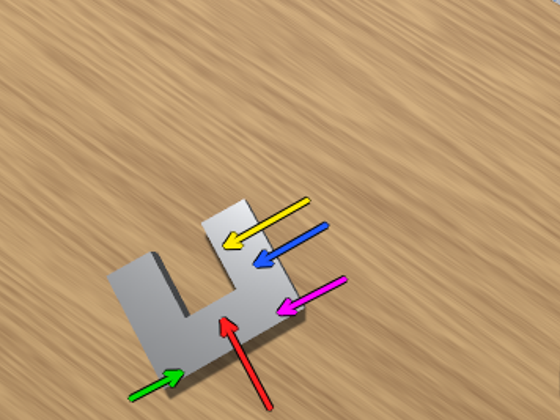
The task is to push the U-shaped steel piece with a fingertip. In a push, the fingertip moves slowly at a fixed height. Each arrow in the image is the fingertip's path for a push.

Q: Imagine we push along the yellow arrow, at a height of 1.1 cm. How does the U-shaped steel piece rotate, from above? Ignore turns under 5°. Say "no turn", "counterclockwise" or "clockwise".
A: counterclockwise
